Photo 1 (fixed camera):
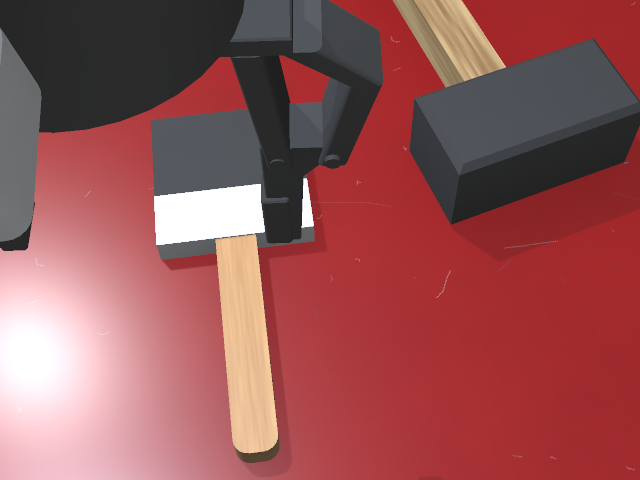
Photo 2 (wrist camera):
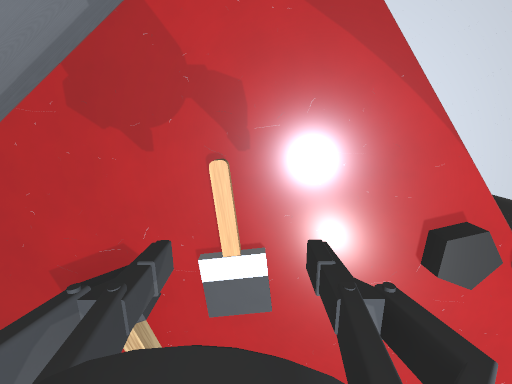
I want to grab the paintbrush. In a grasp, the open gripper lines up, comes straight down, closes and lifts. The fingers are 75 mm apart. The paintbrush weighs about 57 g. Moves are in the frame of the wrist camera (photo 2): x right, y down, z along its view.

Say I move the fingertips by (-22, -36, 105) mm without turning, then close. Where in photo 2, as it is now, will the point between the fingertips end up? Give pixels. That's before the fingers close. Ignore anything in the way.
(224, 191)

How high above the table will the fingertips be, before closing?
6 mm

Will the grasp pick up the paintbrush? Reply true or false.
true

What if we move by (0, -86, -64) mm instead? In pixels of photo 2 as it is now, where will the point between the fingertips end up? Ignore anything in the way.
(225, 24)

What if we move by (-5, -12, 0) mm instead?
(230, 232)

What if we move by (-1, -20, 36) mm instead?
(241, 214)

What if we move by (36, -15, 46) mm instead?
(292, 219)
